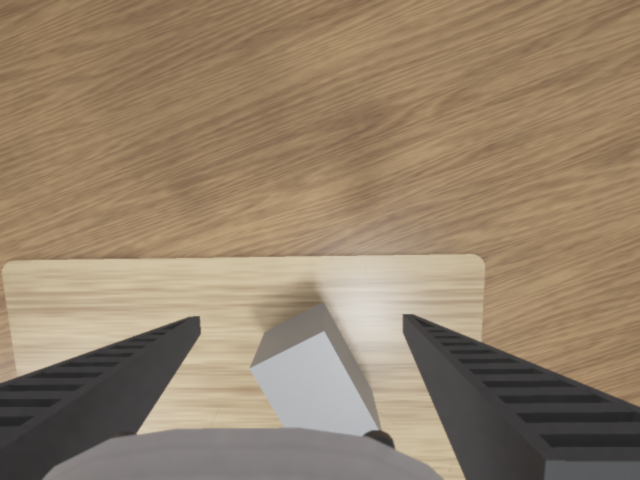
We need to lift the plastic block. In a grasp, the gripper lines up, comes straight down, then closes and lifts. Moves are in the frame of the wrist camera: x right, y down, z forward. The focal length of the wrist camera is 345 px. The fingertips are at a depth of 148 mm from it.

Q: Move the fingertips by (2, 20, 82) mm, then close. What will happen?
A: It slips out as the fingers close.

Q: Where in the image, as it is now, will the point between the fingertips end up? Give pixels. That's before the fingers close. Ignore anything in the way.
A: (310, 324)

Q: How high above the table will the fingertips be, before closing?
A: 15 mm

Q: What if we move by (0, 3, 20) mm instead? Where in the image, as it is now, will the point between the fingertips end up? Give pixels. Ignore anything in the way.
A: (303, 320)

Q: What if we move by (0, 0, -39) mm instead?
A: (294, 354)

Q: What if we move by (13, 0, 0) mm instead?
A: (330, 324)

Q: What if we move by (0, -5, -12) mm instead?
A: (299, 317)
